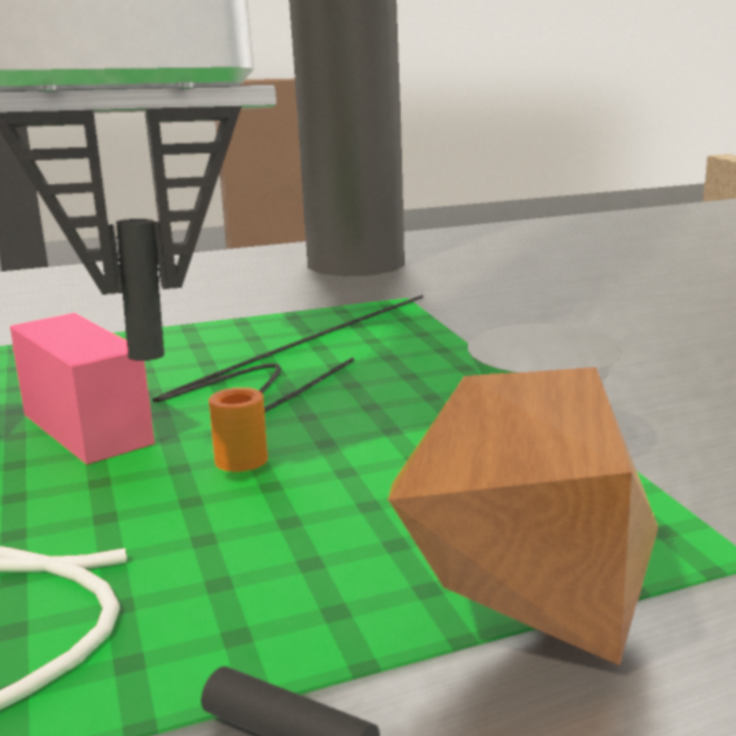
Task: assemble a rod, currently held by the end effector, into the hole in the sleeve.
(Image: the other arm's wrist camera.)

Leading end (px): (146, 355)
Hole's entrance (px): (235, 396)
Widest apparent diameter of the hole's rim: 32 px
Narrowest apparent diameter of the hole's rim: 12 px
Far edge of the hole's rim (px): (234, 391)
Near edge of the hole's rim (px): (237, 402)
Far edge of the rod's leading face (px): (146, 350)
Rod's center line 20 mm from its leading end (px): (140, 290)
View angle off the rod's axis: 73°
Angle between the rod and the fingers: 7°
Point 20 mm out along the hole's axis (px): (230, 342)
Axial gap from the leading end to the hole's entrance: 28 mm
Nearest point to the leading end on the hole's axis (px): (228, 319)
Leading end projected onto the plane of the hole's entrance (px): (156, 441)
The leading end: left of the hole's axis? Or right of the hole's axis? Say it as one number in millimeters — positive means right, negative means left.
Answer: -26
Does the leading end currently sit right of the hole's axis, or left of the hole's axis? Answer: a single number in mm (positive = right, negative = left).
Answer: -26
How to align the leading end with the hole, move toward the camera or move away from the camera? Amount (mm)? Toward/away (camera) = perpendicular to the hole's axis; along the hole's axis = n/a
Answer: 30 mm away
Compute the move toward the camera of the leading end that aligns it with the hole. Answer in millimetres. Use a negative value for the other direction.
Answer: -30
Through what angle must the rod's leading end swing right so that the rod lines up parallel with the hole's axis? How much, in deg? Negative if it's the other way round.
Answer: 2
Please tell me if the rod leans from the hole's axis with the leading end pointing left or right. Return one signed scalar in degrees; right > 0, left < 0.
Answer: -2
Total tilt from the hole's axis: 3°
